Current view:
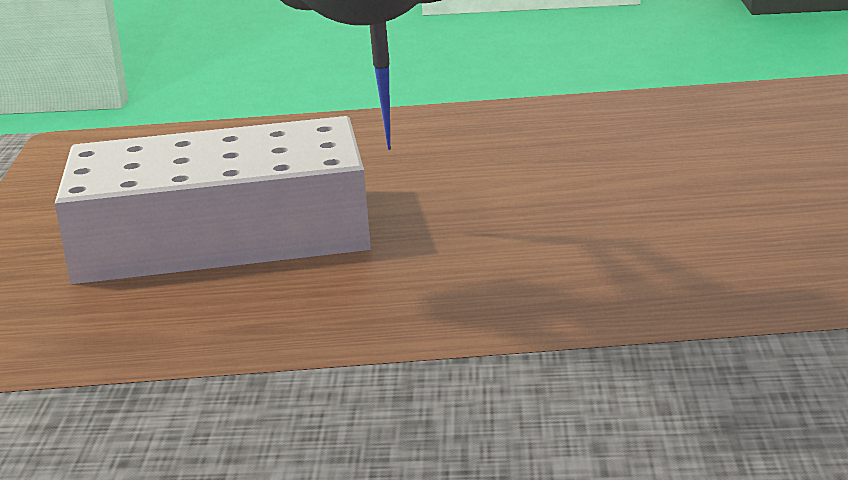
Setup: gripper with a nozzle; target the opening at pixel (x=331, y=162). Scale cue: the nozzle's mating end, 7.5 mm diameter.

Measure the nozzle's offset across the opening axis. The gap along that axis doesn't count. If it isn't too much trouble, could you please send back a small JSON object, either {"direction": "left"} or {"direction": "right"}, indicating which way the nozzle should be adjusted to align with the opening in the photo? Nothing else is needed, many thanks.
{"direction": "left"}

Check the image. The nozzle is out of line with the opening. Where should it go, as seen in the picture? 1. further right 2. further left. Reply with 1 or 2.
2

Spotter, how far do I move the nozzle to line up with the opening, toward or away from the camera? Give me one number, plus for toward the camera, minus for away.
+11.4 mm
